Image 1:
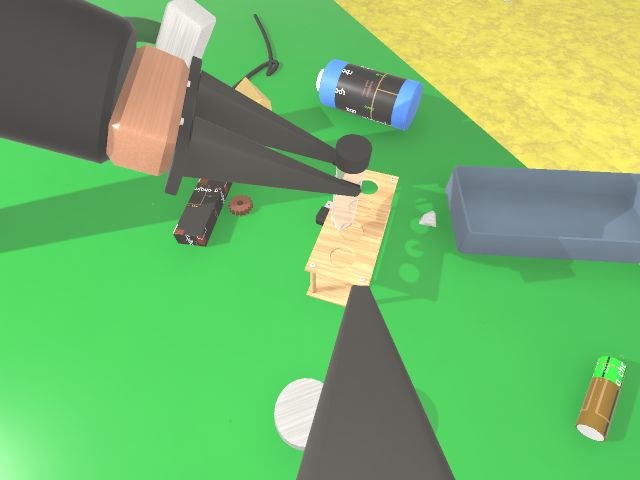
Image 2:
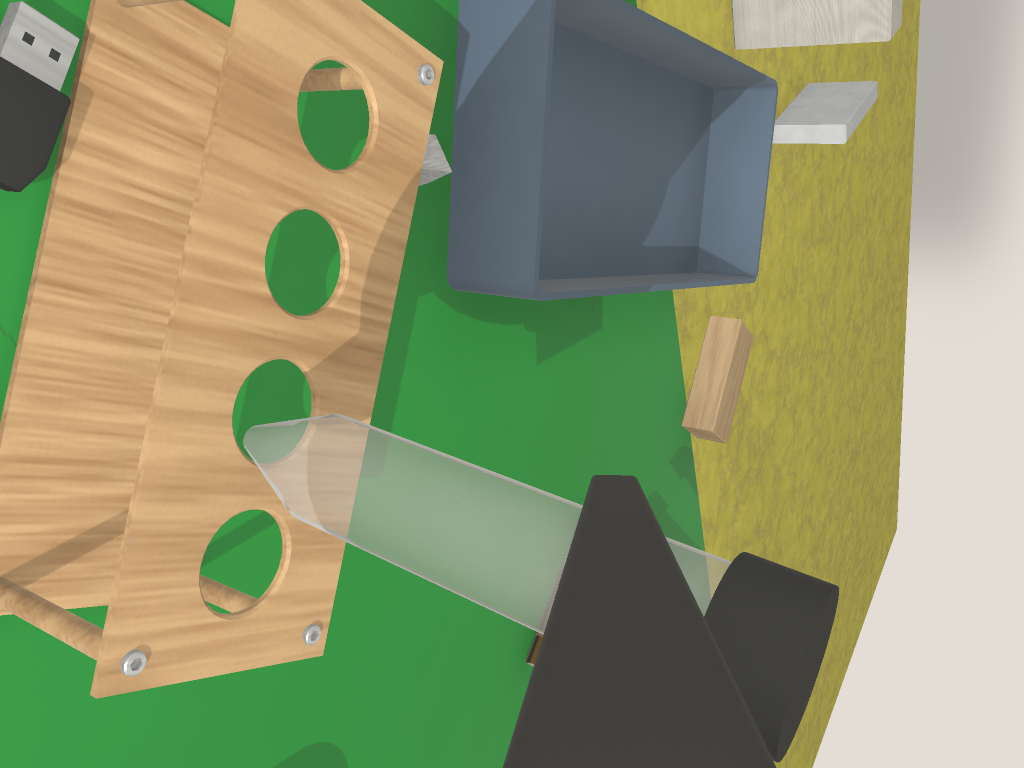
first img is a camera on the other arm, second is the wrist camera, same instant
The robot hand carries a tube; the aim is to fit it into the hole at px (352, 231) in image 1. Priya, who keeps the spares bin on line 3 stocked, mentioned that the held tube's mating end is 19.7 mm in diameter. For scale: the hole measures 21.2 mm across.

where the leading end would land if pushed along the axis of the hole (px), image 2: [235, 433]
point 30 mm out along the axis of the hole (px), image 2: [393, 440]
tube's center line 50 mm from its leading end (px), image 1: [346, 196]
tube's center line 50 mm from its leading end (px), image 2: [474, 531]
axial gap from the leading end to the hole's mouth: 5 mm
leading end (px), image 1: [340, 228]
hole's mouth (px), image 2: [278, 412]
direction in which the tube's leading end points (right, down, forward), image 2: [-0.84, -0.26, 0.48]
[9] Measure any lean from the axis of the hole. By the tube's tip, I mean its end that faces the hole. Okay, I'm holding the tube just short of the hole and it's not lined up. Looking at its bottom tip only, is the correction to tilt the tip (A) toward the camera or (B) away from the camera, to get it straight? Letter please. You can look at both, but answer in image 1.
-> A
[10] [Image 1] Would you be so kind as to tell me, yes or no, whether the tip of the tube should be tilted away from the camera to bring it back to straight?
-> No
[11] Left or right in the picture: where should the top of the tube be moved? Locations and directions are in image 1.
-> Left
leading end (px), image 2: [253, 438]
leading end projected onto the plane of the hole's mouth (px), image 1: [340, 232]
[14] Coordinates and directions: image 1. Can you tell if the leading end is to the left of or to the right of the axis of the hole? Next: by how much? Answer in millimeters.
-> left, 10 mm
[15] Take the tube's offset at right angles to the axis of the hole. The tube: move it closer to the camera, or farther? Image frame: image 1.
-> Farther
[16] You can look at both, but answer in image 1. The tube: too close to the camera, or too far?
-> Too close
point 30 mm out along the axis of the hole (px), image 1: [354, 209]
